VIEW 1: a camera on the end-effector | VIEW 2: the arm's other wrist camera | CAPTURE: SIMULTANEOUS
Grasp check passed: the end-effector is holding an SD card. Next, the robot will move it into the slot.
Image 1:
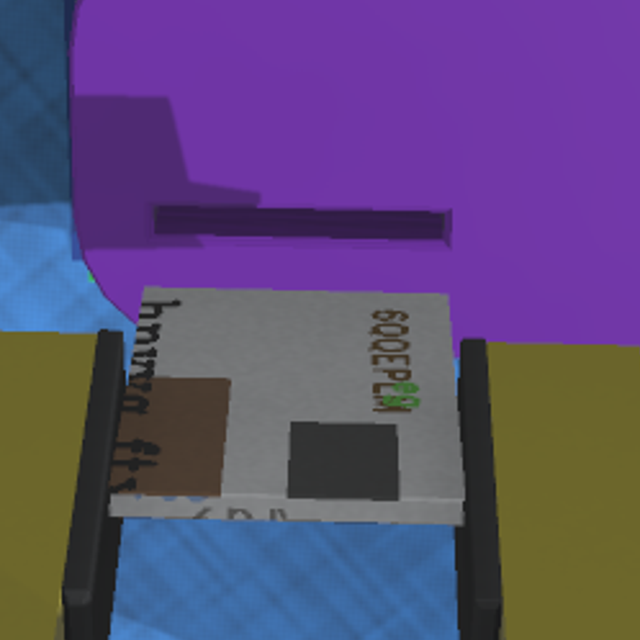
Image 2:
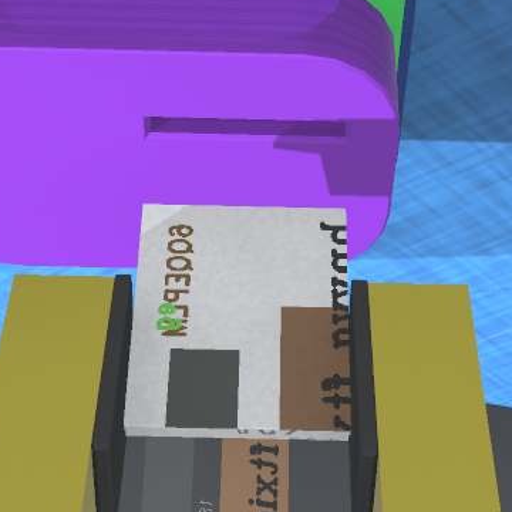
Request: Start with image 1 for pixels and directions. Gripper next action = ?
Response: It's lined up and straight, so guide it straight in.
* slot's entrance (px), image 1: (298, 226)
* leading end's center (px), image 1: (296, 301)
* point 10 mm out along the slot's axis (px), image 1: (296, 276)
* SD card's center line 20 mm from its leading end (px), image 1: (290, 423)
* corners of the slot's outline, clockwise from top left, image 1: (152, 208), (445, 214), (443, 243), (153, 237)
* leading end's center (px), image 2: (244, 211)
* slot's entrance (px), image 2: (247, 130)
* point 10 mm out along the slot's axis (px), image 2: (245, 188)
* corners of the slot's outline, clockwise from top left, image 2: (148, 120), (346, 125), (345, 140), (149, 135)
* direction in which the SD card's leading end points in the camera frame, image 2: [0.02, -0.78, 0.63]
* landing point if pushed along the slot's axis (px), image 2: (247, 128)
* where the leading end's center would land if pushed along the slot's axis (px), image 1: (298, 229)
